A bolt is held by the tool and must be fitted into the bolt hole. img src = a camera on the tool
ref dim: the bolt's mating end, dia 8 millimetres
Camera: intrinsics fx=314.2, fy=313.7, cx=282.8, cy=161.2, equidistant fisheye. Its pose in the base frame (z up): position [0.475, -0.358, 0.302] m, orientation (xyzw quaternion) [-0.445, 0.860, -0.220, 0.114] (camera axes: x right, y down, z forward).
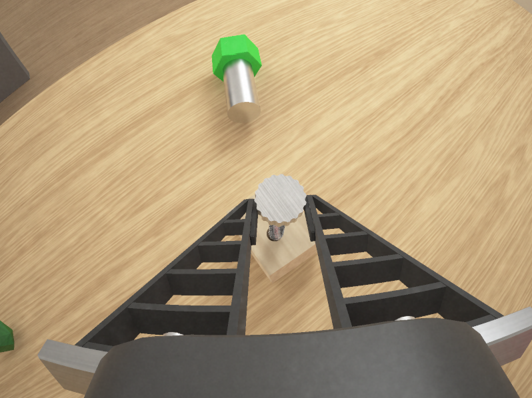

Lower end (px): (275, 233)
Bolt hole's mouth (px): (274, 233)
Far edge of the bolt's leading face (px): (275, 226)
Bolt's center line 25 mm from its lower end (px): (277, 220)
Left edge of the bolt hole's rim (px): (266, 234)
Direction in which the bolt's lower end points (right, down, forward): [-0.05, 0.45, 0.89]
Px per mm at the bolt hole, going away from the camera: 1.8
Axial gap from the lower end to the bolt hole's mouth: 3.3 mm
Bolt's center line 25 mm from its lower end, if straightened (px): (274, 218)
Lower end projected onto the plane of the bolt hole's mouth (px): (276, 235)
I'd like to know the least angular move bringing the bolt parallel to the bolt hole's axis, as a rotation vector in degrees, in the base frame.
[-1, 3, 0]
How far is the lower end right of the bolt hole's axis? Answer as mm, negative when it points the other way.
0.7
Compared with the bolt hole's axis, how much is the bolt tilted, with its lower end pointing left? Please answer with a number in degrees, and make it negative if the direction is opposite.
3
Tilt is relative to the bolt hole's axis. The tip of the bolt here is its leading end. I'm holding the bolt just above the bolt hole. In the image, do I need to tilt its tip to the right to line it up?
Yes
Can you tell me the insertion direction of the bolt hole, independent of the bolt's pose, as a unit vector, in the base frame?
[0.00, 0.00, -1.00]
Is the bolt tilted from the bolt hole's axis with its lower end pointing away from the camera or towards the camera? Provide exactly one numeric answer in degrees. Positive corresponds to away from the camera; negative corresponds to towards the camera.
2
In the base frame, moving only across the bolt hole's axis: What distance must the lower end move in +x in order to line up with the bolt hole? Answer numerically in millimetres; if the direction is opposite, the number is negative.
1.1
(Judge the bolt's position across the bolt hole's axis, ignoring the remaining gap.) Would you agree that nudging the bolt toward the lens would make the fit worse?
Yes
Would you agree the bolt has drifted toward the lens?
Yes
